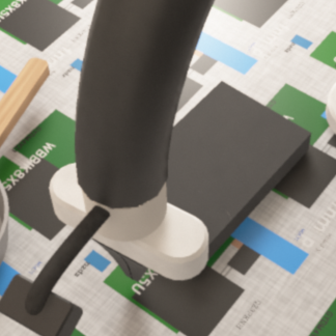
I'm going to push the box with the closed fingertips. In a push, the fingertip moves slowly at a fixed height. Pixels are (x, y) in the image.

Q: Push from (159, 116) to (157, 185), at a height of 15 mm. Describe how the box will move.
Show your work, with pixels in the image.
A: In the image, it goes mostly down.
The center of mass is at (210, 169).
The push's line passes left of the center of mass.
Pushing down, left of the center of mass, turns it counterclockwise.
Answer: It slides, and turns counterclockwise by about 20° (seen from above).
